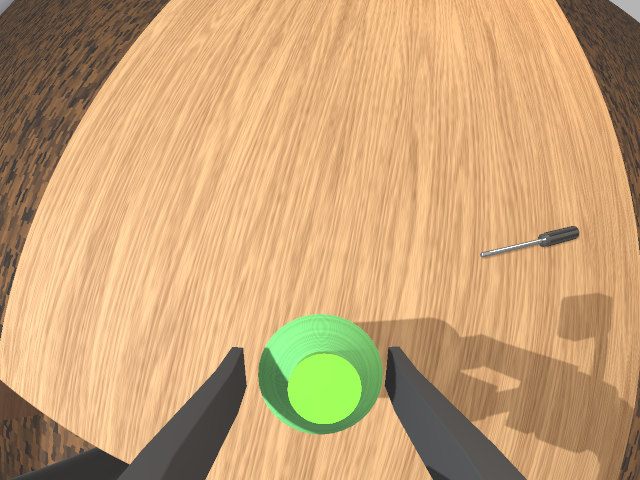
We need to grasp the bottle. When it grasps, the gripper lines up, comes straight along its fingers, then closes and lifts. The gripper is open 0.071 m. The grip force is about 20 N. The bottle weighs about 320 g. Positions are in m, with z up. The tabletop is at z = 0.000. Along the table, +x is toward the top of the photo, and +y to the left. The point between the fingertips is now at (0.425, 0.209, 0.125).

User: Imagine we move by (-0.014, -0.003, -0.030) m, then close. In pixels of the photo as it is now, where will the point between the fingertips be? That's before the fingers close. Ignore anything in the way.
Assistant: (320, 387)

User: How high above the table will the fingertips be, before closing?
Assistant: 0.095 m

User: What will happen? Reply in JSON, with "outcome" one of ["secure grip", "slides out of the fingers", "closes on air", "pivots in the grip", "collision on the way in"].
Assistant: {"outcome": "secure grip"}
